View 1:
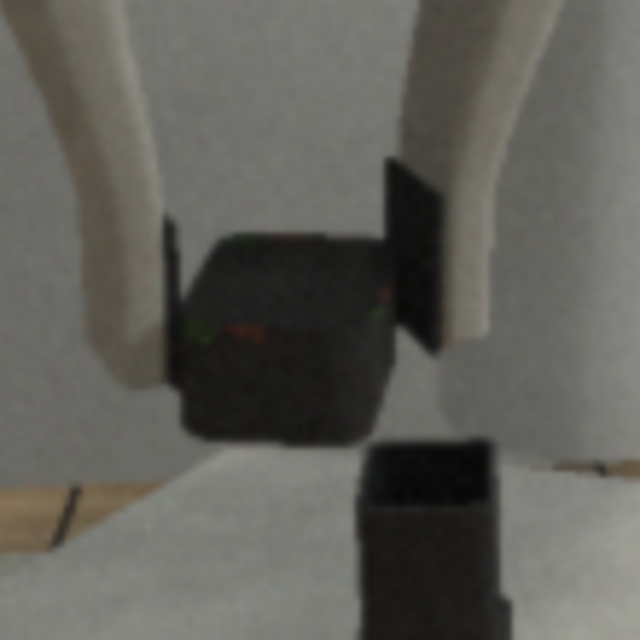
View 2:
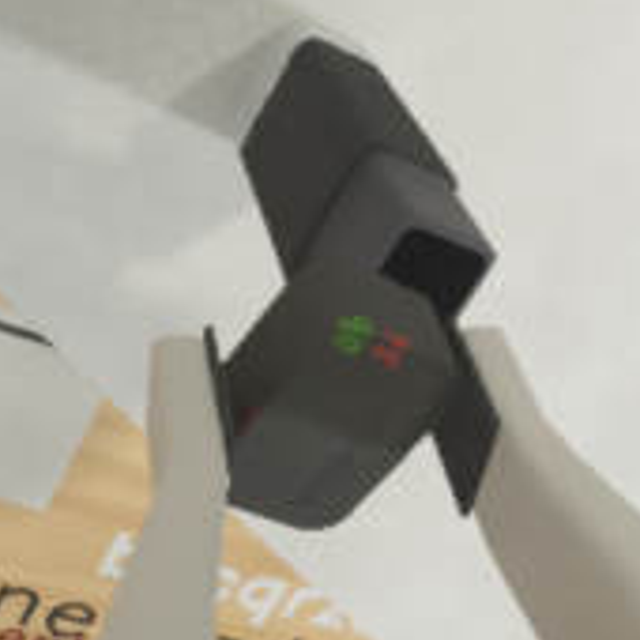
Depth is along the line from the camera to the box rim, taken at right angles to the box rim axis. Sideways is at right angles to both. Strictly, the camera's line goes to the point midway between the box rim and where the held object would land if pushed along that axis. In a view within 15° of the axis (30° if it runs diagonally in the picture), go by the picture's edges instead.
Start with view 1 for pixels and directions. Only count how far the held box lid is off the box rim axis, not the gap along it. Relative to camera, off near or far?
Near

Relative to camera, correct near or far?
Far

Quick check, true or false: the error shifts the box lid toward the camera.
True

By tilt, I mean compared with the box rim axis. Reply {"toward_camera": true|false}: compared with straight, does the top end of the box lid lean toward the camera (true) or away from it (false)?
{"toward_camera": true}

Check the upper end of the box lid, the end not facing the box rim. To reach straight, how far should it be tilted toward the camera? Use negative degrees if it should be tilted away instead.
-6°

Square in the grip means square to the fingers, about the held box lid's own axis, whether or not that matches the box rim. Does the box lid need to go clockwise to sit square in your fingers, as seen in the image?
No

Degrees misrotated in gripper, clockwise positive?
+28°

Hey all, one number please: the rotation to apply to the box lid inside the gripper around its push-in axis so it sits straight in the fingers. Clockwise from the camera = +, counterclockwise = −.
-28°

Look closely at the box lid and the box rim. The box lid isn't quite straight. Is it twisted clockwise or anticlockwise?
clockwise

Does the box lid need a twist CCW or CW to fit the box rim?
It needs a 4° twist CCW.

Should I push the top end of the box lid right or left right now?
Left

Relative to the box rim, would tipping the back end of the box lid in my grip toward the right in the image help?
No

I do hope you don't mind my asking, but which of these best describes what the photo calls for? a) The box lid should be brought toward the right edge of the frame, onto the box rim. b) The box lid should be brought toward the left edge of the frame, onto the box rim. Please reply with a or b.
a

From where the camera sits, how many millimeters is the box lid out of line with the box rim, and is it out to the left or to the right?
15.4 mm, to the left

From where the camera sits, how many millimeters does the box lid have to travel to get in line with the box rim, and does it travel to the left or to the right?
15.4 mm, to the right
